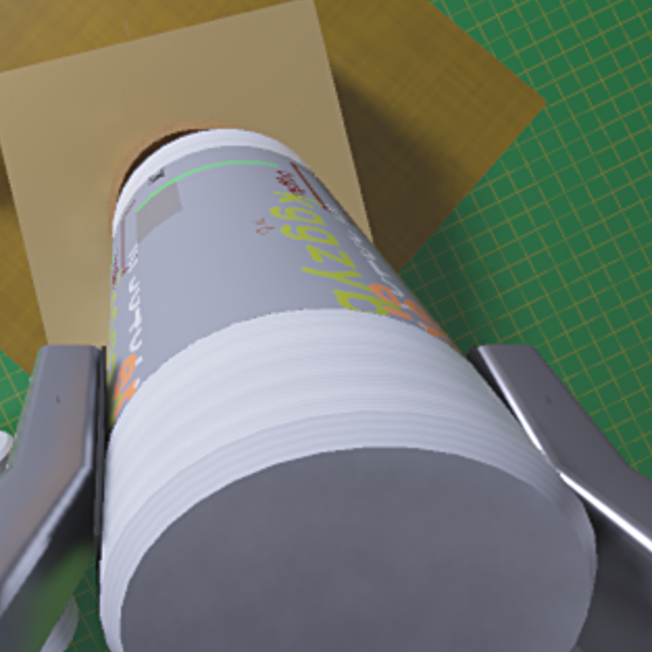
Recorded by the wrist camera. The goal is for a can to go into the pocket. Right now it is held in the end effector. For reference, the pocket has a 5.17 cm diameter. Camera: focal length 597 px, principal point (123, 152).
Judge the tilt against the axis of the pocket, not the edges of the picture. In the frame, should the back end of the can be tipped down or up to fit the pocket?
up
